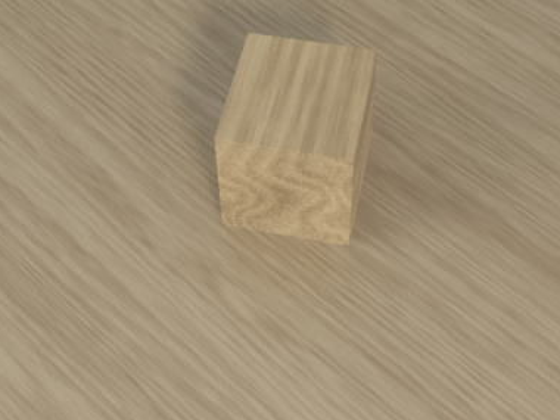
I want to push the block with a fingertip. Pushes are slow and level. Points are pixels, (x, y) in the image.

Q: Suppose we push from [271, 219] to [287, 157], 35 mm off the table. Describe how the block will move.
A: It slides along with almost no turn.
